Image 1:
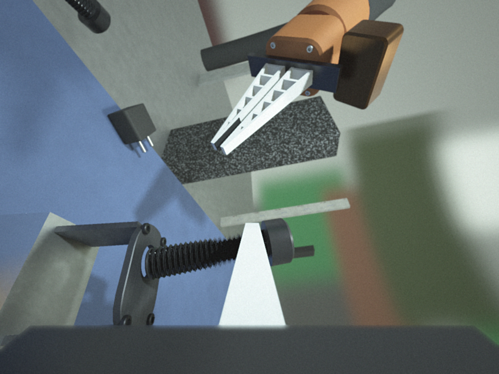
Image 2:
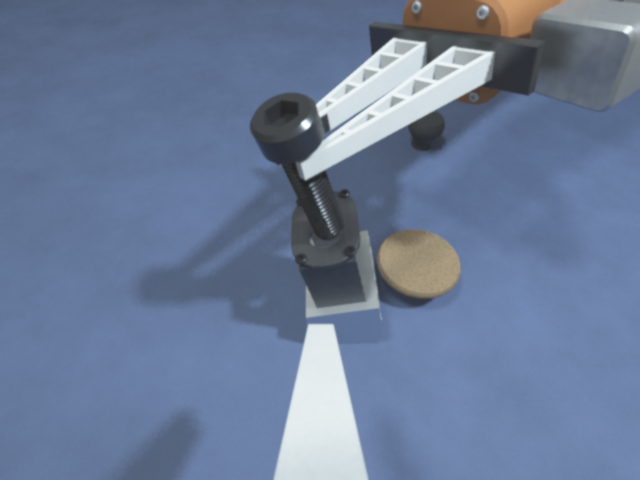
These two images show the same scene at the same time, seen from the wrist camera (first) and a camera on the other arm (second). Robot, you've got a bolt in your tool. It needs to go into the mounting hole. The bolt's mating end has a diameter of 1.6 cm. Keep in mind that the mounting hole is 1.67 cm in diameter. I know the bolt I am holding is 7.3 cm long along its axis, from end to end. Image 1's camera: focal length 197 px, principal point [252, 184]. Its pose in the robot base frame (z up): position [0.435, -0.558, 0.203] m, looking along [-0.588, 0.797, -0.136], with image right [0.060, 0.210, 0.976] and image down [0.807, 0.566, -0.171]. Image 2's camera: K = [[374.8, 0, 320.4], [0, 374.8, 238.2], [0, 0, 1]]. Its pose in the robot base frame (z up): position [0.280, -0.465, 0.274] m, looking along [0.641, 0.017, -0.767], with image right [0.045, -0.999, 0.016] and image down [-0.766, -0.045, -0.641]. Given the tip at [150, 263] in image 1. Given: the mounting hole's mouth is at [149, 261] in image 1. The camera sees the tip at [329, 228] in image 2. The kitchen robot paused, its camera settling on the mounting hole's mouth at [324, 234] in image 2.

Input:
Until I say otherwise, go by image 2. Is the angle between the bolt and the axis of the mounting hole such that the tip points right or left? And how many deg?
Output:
Right, 3 deg

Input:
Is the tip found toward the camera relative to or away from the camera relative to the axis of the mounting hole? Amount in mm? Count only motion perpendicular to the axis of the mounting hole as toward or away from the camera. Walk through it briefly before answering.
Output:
Image 2: tip at [329, 228], mounting hole at [324, 234]
Image 1: tip at [150, 263], mounting hole at [149, 261]
Let g be the gap along the axis, d the offset away from image 2's camera, and s the offset to the right in image 2
s ≈ 3.4 mm
In image 2 it looks 2.4 mm out along the axis: 0.66 g + 0.75 d - 0.01 s = 2.4
In image 1 it looks 0.6 mm out along the axis: 0.92 g - 0.01 d - 0.4 s = 0.6
Solving: g = 2.1 mm, d = 1.4 mm
Answer: Away, 1.4 mm

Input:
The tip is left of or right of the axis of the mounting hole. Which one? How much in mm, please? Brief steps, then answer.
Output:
Tip at [329, 228], mounting hole at [324, 234]
Gap along the axis ≈ 2.2 mm
Pushed straight in, it lands at [330, 230]
Its miss has a component of 6.6 px right
Scale that way ≈ 1.96 px/mm
Offset = 6.6 / 1.96 = 3.4 mm
Answer: Right, 3.4 mm
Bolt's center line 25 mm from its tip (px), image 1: [200, 254]
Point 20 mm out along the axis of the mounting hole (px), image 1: [187, 258]
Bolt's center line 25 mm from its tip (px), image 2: [316, 198]
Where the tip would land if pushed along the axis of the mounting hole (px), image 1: [146, 264]
